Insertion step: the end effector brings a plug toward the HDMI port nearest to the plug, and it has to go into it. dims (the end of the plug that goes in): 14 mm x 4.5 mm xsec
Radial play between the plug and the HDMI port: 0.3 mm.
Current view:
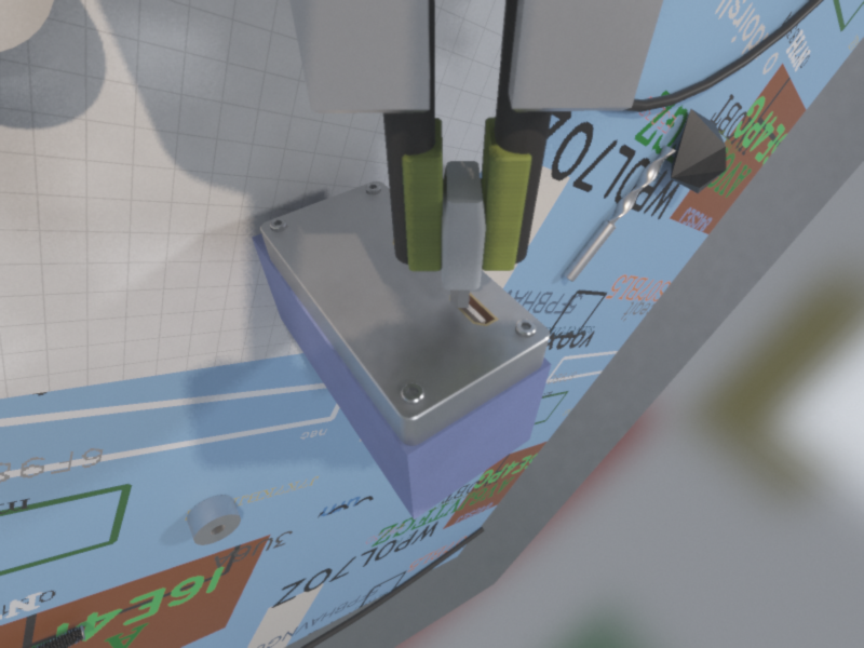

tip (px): (458, 288)
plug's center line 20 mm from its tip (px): (461, 228)
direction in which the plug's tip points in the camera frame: [0.01, 0.64, 0.77]

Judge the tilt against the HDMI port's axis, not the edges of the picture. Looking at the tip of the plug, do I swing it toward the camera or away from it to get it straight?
Toward

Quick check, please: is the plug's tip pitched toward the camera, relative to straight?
No
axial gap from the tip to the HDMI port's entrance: 6.9 mm
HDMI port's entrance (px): (470, 306)
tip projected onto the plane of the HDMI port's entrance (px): (457, 306)

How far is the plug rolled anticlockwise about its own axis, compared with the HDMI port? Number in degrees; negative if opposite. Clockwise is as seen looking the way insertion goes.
-35

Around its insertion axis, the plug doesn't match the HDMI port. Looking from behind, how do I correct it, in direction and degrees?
Counter-clockwise by 35°
